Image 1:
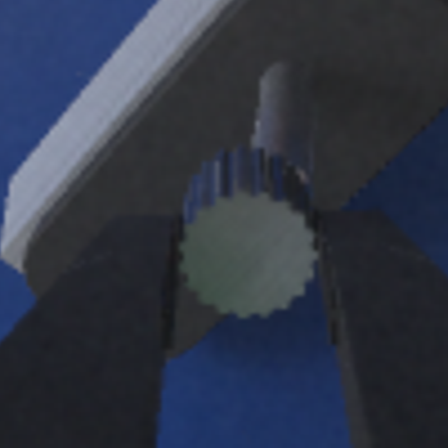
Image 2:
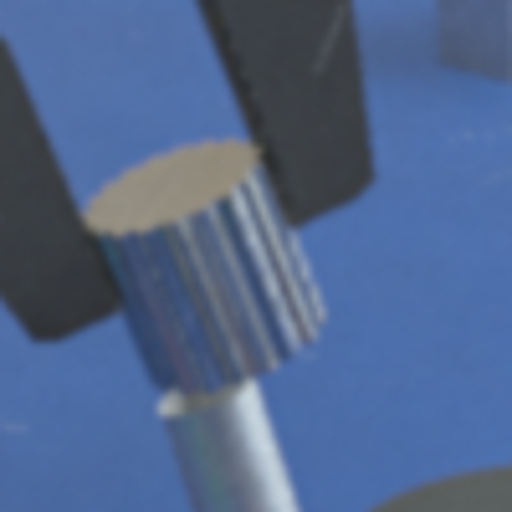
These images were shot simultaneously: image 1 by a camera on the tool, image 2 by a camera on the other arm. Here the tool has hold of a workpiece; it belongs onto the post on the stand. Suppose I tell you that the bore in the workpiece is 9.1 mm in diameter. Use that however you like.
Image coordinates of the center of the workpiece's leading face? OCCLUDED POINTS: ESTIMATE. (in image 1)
(246, 204)

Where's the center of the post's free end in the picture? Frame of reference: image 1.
(278, 196)

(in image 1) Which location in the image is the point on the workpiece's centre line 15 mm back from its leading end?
(248, 252)

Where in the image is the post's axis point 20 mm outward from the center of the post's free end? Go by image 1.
(269, 284)

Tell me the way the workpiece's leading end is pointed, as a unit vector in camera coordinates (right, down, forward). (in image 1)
[-0.01, -0.34, 0.94]

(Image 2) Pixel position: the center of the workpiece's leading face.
(236, 344)

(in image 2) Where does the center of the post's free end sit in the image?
(200, 379)

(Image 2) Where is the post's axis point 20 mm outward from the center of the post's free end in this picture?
(128, 165)

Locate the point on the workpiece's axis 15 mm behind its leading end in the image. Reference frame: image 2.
(175, 196)

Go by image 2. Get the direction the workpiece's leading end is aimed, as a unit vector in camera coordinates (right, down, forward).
[0.34, 0.84, 0.42]

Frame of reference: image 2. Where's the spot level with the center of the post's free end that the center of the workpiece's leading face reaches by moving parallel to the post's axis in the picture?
(242, 362)

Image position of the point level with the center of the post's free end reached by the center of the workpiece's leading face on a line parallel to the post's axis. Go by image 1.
(247, 198)

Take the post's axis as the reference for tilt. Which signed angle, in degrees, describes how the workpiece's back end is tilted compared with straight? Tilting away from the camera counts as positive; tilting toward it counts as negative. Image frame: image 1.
-10°

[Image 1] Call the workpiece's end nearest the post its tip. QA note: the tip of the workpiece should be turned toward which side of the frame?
Right

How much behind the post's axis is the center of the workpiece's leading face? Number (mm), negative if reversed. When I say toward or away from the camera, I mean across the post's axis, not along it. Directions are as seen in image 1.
0.8
